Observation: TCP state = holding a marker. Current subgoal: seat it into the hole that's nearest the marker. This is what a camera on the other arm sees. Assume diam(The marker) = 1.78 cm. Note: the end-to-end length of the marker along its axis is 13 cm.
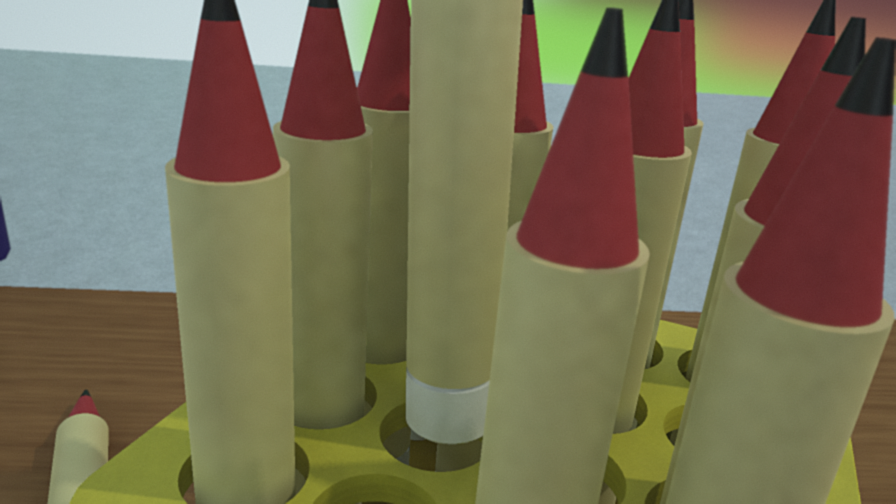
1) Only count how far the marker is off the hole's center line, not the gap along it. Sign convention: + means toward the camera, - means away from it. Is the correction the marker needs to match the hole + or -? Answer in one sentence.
The correction is +.
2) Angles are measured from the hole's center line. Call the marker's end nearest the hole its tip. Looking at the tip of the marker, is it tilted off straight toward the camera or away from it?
Toward
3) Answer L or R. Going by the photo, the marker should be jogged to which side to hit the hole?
L
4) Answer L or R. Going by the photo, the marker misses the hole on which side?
R
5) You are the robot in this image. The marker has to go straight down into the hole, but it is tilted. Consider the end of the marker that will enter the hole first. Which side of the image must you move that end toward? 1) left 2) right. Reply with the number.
1
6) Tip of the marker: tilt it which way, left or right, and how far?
2° to the left
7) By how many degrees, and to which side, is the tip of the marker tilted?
2° to the right
